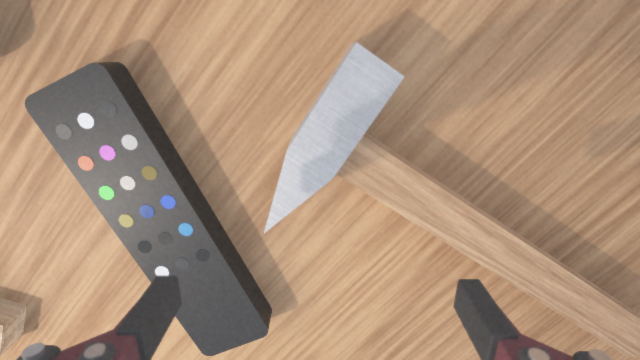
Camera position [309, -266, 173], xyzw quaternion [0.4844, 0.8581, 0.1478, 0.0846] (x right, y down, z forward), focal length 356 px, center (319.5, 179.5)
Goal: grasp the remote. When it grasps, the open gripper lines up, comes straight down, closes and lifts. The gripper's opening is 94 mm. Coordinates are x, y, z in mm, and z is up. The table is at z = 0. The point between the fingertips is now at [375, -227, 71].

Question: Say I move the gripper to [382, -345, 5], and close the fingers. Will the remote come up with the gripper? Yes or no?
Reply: Yes
